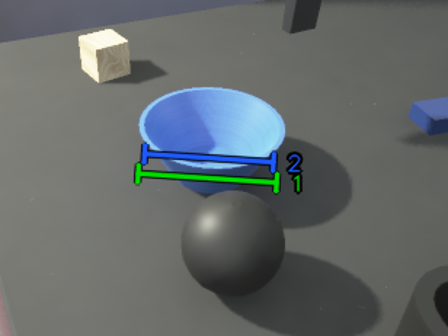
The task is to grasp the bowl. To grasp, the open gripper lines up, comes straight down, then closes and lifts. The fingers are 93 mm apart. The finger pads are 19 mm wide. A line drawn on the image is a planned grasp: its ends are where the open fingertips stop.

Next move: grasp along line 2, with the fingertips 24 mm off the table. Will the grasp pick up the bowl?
No
